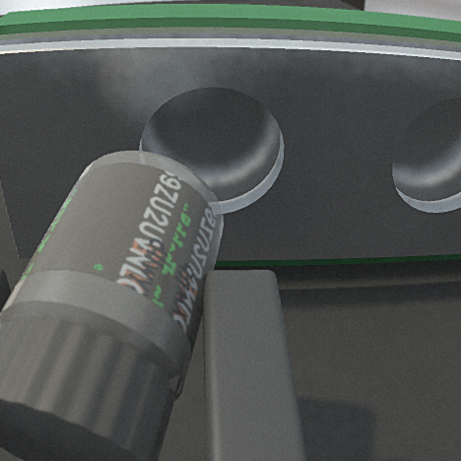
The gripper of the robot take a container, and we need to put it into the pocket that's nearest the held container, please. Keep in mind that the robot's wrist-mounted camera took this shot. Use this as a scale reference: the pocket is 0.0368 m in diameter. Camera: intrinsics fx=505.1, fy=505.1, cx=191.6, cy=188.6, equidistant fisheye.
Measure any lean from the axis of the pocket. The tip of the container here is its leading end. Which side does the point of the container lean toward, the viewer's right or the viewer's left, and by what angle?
The viewer's right, 12°
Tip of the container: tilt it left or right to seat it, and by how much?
Left by 12°
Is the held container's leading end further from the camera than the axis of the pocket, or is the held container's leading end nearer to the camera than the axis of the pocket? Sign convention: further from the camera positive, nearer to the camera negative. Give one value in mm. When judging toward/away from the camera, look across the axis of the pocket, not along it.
-7
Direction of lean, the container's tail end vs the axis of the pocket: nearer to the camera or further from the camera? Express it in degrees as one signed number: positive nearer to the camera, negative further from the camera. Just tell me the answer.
-7
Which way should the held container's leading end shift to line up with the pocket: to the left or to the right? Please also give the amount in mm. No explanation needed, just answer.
right, 13 mm
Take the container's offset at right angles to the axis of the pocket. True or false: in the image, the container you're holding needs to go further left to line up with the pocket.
False
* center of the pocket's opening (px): (211, 155)
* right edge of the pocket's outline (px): (283, 157)
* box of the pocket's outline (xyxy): [139, 87, 283, 214]
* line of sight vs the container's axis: 45°
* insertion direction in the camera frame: [0.00, -0.54, 0.84]
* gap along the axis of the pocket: 34 mm
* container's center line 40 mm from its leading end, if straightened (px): (131, 383)
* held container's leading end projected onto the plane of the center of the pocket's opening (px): (160, 128)
